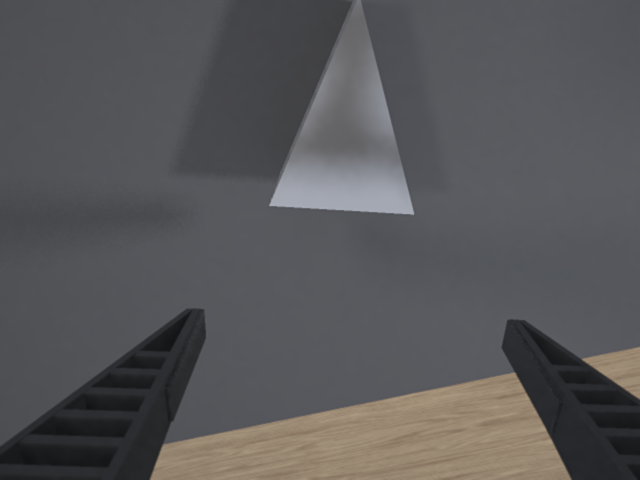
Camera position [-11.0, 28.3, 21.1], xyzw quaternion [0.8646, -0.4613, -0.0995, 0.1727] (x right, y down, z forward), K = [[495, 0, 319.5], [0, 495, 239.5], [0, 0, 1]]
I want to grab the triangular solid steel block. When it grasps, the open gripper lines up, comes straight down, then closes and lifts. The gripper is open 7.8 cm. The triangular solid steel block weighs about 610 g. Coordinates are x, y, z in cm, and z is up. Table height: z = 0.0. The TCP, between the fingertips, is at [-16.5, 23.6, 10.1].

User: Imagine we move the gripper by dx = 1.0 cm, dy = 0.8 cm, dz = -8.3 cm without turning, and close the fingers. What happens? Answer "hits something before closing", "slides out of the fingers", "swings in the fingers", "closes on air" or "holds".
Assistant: holds
